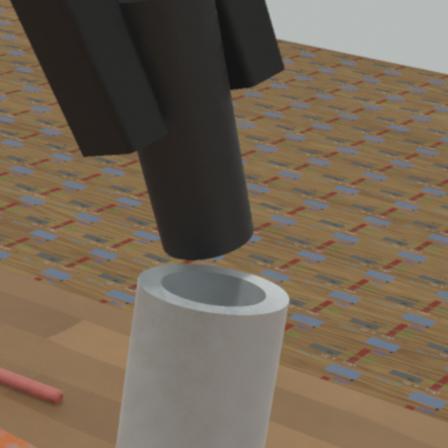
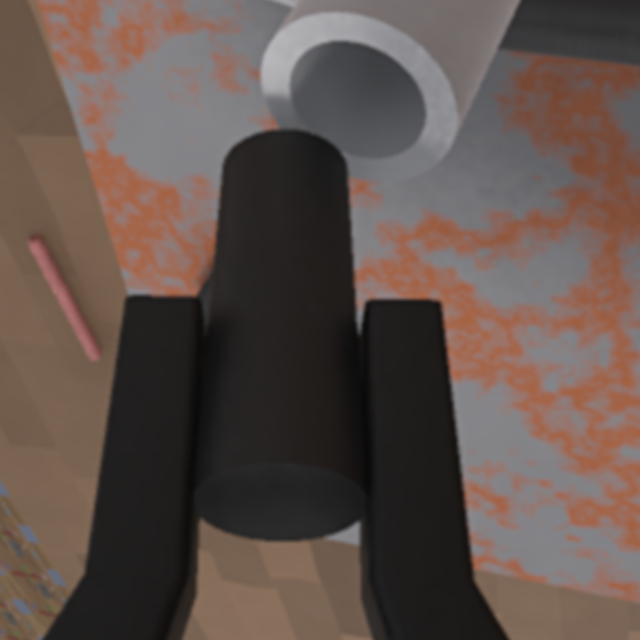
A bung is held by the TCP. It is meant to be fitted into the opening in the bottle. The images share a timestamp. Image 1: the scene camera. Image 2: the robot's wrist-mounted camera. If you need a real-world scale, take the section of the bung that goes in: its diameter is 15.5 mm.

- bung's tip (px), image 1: (207, 237)
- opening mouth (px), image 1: (213, 288)
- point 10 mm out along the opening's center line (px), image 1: (223, 223)
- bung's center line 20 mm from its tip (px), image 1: (182, 119)
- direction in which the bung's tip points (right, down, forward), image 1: [0.23, 0.86, 0.46]
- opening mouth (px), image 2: (356, 101)
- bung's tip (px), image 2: (284, 172)
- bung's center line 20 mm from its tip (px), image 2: (282, 317)
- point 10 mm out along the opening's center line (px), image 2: (323, 159)
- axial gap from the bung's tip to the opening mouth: 4.6 mm
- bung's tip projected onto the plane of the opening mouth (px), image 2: (299, 147)
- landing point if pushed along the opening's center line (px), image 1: (203, 265)

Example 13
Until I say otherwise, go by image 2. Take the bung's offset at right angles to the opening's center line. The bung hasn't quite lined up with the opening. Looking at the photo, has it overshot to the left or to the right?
It has overshot to the left.

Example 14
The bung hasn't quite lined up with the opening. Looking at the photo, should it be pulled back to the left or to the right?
It should be pulled back to the right.

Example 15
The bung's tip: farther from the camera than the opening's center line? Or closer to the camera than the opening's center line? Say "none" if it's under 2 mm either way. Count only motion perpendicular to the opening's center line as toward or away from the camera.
farther

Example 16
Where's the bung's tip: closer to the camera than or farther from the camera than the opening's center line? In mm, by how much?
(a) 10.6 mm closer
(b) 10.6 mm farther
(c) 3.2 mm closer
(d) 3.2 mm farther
b

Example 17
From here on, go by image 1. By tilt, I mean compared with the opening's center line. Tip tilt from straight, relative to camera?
12° away from the camera.

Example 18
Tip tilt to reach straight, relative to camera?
12° toward the camera.

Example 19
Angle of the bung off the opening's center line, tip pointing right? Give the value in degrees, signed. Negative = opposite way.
18

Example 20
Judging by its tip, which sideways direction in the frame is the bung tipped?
Right
